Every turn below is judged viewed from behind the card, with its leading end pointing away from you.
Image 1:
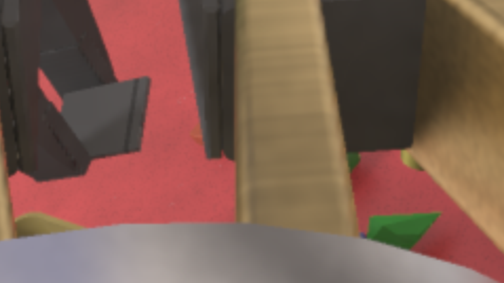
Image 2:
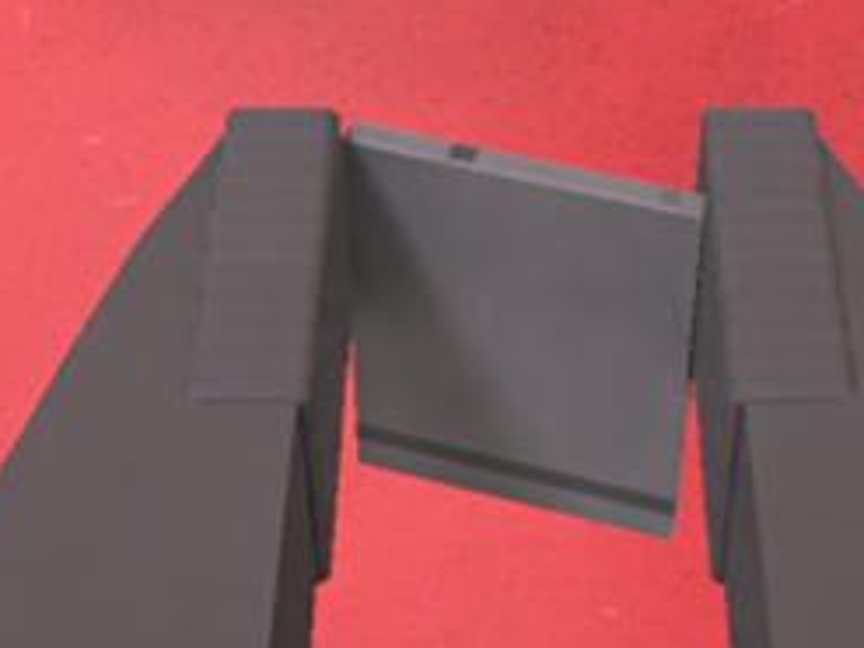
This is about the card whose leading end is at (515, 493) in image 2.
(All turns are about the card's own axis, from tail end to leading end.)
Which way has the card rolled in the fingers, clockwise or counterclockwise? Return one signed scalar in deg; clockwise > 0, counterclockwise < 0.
17
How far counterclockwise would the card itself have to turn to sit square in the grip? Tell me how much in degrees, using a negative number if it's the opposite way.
17
